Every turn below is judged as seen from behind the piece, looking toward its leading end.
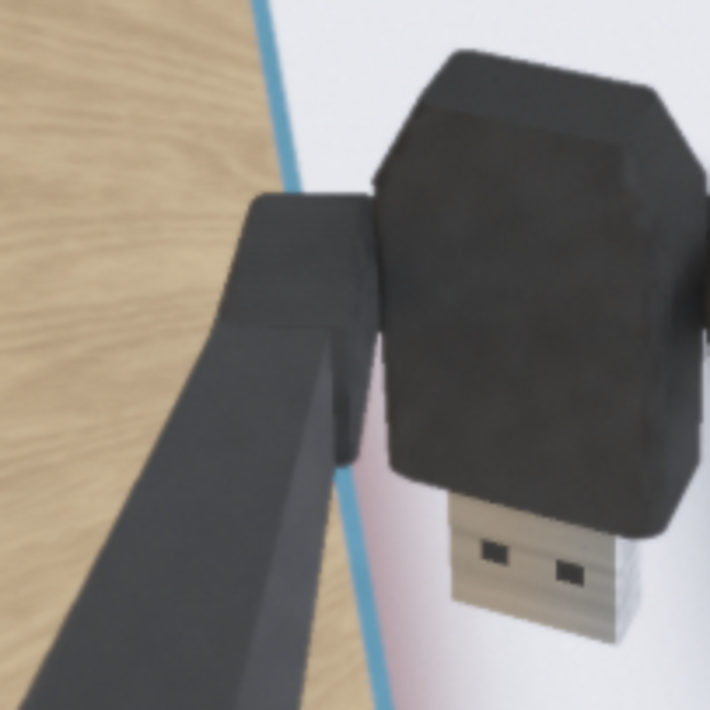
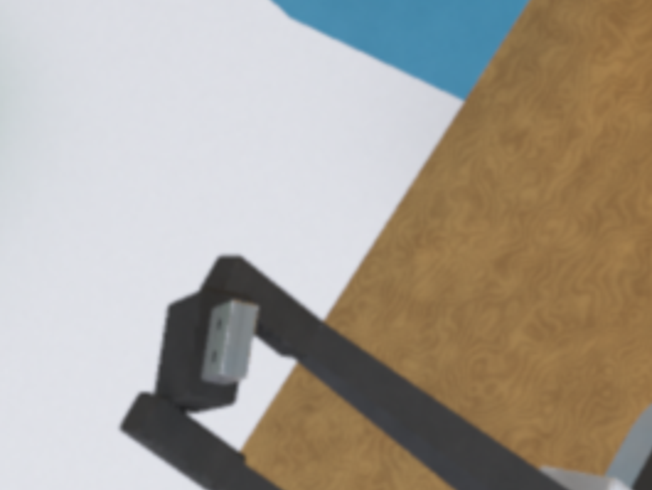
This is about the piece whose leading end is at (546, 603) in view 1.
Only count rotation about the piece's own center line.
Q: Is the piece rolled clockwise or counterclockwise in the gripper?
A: clockwise
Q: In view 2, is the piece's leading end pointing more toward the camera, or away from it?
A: toward
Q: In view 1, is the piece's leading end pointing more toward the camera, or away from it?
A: away
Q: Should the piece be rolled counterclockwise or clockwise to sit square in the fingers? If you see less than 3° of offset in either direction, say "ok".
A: counterclockwise
